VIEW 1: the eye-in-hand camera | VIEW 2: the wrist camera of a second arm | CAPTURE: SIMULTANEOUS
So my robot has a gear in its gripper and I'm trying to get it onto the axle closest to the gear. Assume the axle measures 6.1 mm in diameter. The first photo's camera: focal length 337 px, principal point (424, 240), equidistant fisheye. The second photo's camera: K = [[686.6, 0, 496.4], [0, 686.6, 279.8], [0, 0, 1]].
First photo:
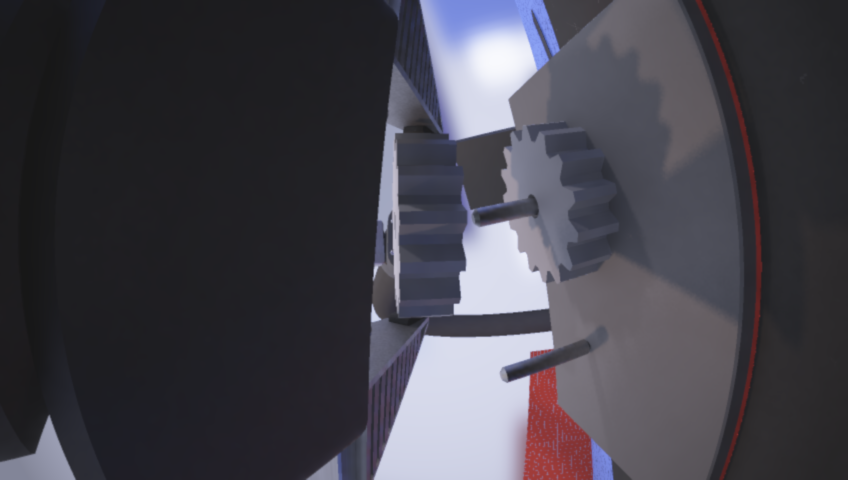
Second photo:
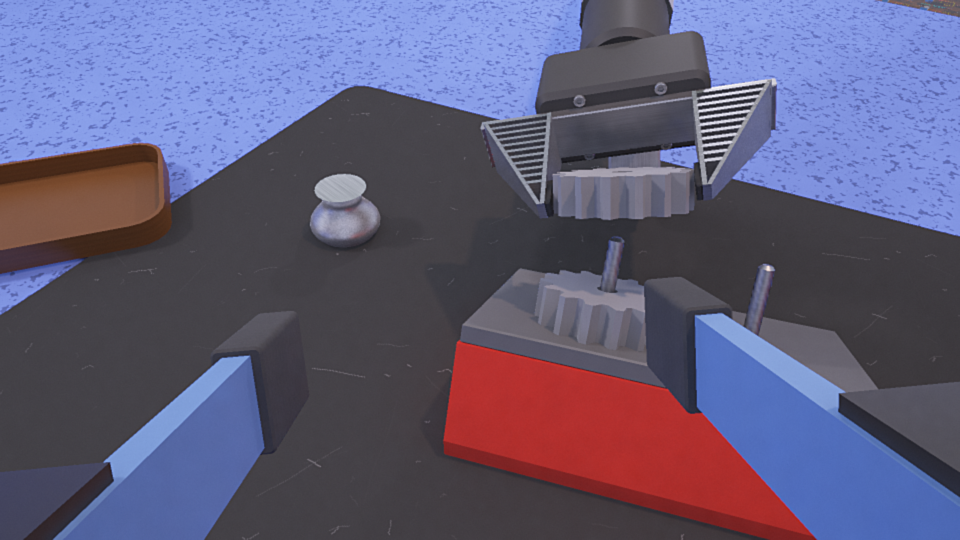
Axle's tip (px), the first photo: (473, 219)
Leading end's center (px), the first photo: (445, 224)
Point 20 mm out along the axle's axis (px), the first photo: (411, 232)
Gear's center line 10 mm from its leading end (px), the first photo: (411, 225)
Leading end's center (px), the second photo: (622, 210)
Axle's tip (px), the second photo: (617, 237)
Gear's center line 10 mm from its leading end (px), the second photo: (622, 184)
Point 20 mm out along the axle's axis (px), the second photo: (627, 186)
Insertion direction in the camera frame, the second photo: [-0.14, 0.95, 0.26]
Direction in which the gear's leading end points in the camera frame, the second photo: [0.04, 0.98, 0.21]
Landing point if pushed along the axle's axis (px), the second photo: (617, 235)
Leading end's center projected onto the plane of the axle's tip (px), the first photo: (476, 218)
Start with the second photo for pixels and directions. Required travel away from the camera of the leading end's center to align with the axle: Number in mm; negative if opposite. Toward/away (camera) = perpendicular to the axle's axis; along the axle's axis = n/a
-4.7
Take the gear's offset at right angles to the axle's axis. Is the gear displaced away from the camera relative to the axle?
Yes
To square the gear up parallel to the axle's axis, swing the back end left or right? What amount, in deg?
Right, 11°
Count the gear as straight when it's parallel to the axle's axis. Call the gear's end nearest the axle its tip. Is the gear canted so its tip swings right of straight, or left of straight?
Right
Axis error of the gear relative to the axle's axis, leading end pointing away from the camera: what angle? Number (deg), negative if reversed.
-1
